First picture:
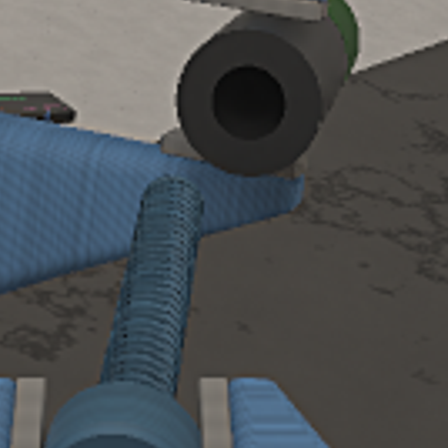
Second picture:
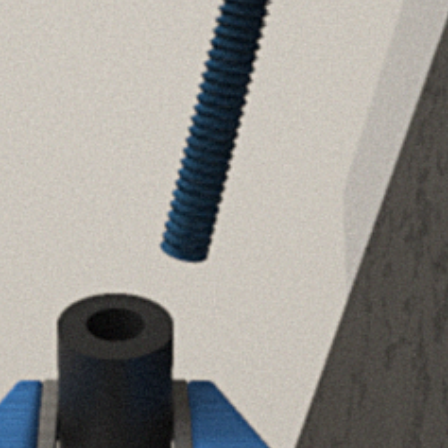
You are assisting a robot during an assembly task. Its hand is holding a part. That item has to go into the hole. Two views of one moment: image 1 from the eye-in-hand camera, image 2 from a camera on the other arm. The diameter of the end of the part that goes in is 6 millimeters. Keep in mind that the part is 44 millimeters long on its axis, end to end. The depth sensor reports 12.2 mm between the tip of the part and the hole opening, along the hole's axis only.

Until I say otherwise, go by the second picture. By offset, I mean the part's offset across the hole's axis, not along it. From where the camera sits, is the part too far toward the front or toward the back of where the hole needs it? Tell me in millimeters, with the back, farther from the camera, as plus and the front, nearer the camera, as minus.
-4.0 mm
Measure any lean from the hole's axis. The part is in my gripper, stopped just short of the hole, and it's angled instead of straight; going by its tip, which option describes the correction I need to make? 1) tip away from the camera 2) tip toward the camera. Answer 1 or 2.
1
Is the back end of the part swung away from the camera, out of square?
Yes
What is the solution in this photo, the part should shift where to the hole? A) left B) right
A
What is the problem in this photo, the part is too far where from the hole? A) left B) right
B
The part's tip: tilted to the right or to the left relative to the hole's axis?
Left
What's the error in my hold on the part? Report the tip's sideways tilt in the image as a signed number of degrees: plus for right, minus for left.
-12°
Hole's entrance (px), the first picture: (248, 102)
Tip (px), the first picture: (173, 202)
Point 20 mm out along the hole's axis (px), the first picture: (215, 142)
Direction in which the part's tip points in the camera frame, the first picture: [0.09, -0.22, 0.97]
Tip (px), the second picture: (183, 253)
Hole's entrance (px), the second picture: (115, 324)
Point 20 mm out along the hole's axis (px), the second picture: (115, 176)
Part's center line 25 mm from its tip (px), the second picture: (234, 46)
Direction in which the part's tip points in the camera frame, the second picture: [-0.22, 0.96, 0.17]
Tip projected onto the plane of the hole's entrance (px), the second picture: (181, 344)
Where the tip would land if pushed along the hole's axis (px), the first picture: (195, 174)
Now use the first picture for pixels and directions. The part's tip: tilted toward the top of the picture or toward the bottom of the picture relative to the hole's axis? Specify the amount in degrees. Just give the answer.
Up, 13°
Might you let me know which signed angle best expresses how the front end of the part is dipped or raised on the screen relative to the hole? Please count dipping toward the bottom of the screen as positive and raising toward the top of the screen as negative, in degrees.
-13°
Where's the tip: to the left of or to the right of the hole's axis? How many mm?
Left, 5.3 mm
